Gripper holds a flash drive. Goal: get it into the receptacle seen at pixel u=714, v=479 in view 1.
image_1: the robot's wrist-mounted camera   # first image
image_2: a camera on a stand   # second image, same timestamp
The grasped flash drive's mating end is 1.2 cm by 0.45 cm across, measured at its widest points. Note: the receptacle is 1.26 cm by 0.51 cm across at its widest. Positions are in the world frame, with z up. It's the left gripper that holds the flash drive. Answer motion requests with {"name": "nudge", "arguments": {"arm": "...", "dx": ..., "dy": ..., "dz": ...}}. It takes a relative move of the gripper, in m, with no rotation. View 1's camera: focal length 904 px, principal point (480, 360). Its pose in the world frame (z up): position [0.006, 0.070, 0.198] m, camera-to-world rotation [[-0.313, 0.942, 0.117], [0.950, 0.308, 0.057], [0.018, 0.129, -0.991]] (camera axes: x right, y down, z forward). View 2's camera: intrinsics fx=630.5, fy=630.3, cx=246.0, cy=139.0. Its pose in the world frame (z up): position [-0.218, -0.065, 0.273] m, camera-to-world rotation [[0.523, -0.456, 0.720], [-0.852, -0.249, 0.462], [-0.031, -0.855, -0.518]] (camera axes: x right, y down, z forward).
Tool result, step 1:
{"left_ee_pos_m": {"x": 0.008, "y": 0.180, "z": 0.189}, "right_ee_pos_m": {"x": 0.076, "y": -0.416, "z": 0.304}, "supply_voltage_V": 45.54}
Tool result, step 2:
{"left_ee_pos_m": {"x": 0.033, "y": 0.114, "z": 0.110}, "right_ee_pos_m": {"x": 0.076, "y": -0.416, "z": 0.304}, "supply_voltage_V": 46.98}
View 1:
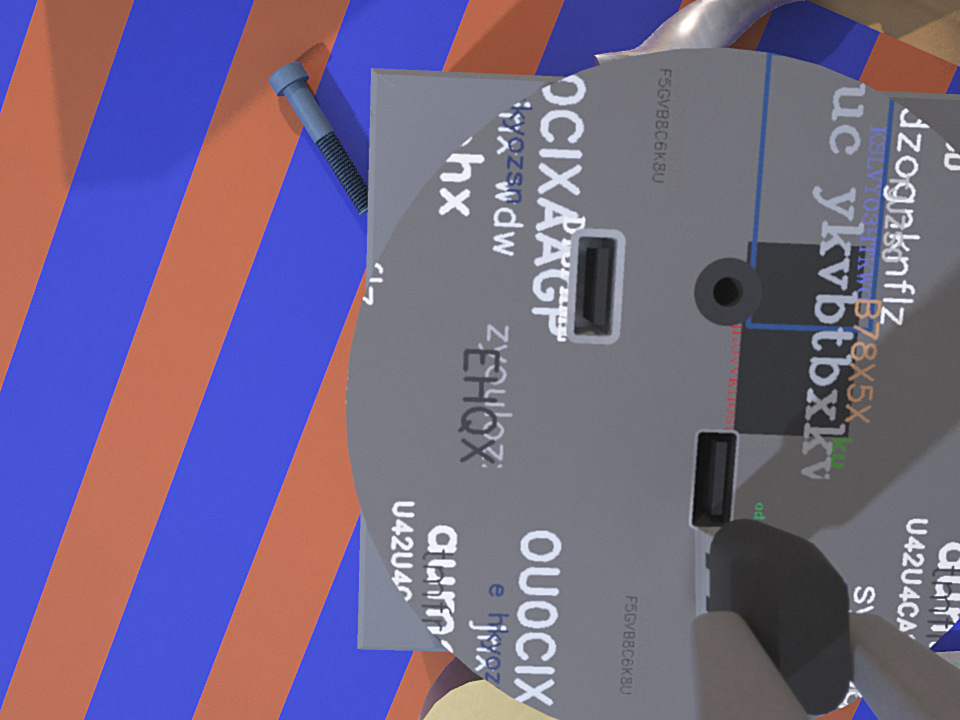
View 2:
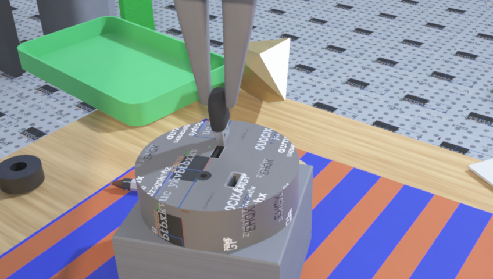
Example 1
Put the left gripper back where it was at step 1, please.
{"name": "nudge", "arguments": {"arm": "left", "dx": -0.025, "dy": 0.066, "dz": 0.079}}
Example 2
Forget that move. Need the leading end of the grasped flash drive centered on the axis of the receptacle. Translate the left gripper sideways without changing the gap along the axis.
{"name": "nudge", "arguments": {"arm": "left", "dx": -0.012, "dy": -0.004, "dz": 0.000}}
